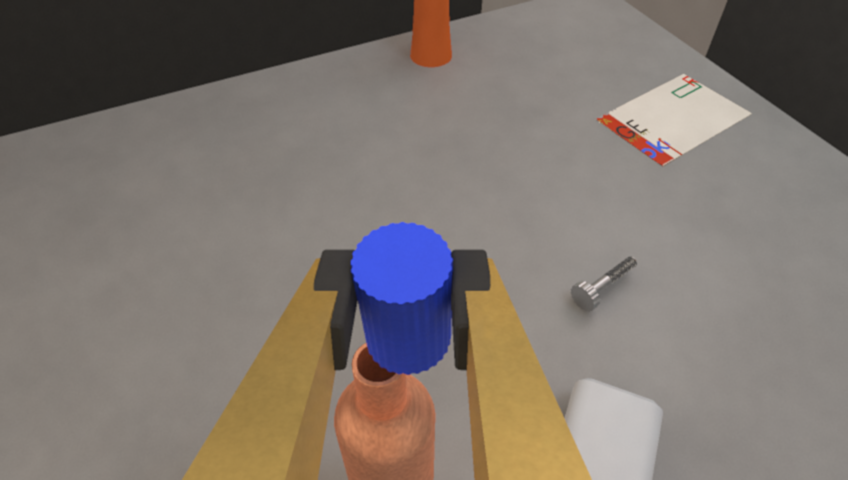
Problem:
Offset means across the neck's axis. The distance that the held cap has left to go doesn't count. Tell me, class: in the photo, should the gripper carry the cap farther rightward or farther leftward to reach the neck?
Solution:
It should carry it farther leftward.

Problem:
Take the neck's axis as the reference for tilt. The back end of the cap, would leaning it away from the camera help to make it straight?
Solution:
Yes

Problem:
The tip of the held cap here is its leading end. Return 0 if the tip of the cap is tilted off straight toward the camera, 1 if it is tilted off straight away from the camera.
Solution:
1

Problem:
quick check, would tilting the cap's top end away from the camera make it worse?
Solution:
no

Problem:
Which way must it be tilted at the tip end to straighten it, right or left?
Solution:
left

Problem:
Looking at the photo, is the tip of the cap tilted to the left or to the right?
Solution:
To the right.
